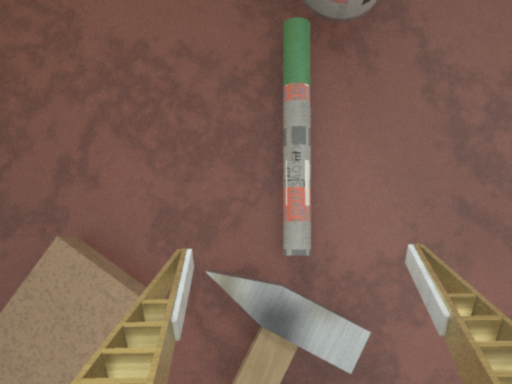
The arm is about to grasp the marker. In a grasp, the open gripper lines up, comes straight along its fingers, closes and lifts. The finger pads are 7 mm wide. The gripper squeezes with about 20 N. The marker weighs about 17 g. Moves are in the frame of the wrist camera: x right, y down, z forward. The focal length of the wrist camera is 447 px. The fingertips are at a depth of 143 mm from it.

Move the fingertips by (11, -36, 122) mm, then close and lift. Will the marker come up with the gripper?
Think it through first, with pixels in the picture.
Open fingertips: (240, 167) and (355, 164)
Their height above the table: 8 mm
Way in: clear.
The fingers overlap it by 13 mm from their tips.
Width at the pads: 15 mm
Once gripped, the pads press on it head-on.
Weight: about 17 g
Center of mass: (296, 135)
The pads can hold that.
Answer: Yes.
